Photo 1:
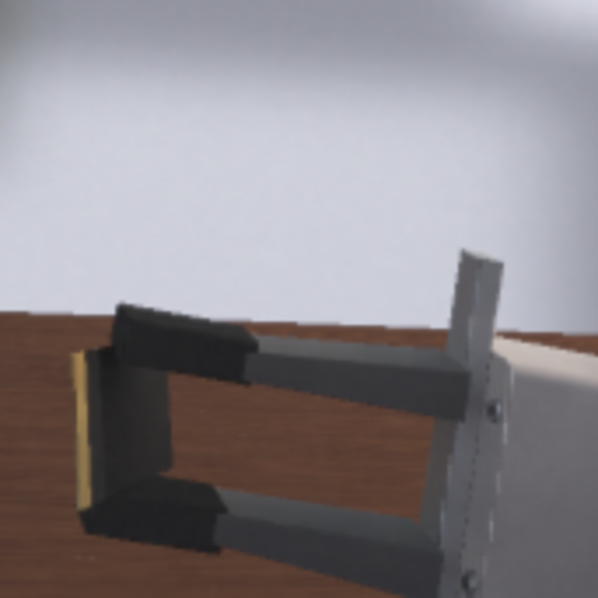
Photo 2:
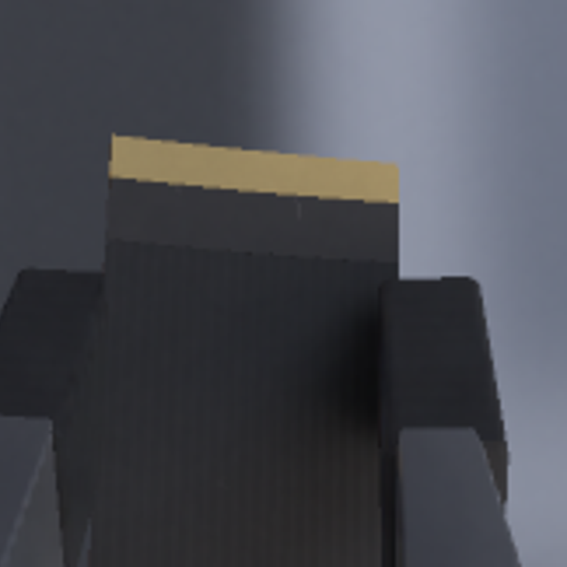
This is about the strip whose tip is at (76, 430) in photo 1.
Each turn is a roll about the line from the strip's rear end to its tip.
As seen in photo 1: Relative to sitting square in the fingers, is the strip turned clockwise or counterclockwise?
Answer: counterclockwise
